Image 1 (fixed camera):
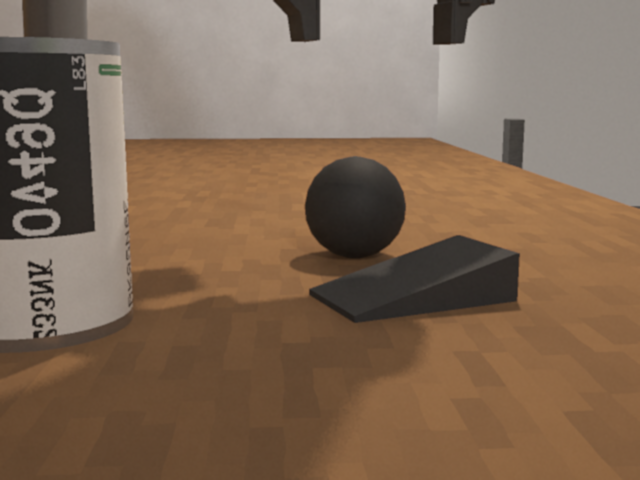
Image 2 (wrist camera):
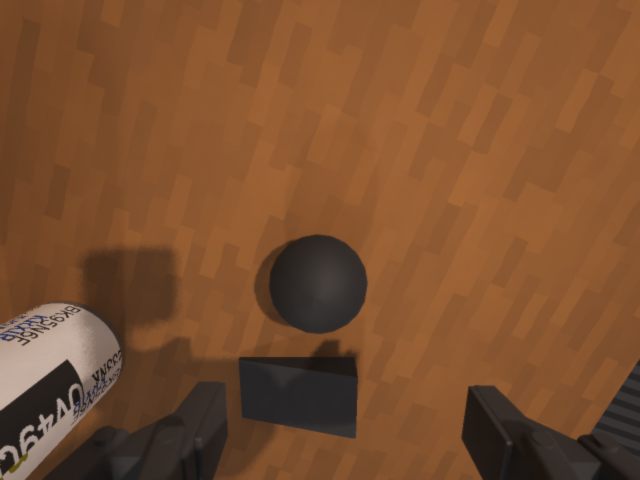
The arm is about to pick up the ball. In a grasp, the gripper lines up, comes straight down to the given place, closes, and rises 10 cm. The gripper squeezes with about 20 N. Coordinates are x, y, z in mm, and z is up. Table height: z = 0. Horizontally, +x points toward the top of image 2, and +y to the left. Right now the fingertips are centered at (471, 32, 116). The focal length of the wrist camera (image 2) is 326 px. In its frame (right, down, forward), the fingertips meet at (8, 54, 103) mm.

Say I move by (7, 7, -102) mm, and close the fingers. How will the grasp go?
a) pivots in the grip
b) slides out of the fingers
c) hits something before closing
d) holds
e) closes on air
d
